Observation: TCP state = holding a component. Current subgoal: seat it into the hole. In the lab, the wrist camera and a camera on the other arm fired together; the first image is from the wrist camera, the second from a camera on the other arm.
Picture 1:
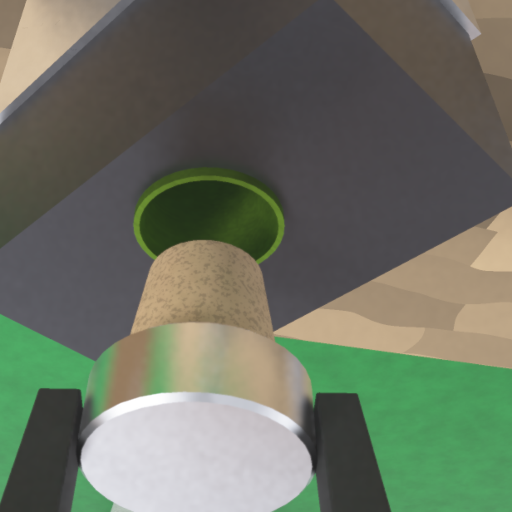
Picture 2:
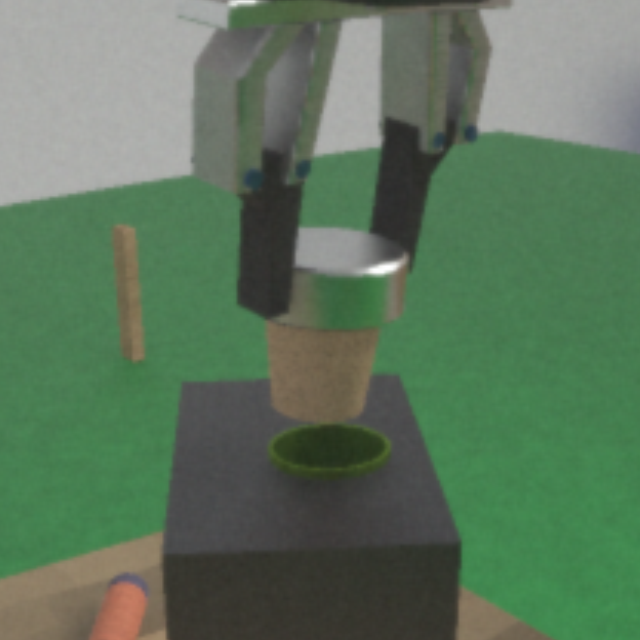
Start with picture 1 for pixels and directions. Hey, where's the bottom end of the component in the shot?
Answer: (205, 281)
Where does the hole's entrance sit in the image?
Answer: (208, 229)
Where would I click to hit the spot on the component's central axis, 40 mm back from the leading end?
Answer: (196, 456)
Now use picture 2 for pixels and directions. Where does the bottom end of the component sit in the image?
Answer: (317, 404)
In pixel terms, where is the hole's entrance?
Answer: (329, 445)
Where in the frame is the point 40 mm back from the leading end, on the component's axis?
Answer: (326, 255)
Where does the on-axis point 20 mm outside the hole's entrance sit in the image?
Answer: (328, 372)
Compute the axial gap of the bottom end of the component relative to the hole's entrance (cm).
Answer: 1.04 cm
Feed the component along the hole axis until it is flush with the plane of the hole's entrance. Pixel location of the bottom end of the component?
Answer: (318, 441)
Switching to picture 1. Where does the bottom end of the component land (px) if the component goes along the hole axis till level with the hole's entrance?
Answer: (206, 242)
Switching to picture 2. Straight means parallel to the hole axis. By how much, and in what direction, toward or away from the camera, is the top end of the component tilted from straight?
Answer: 2° toward the camera
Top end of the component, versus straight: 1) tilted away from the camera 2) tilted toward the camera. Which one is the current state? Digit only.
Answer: 2
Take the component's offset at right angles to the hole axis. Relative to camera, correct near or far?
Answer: Near
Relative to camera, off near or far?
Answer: Far
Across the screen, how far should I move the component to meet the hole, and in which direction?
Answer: 2.9 mm to the right
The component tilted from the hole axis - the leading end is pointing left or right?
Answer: Left
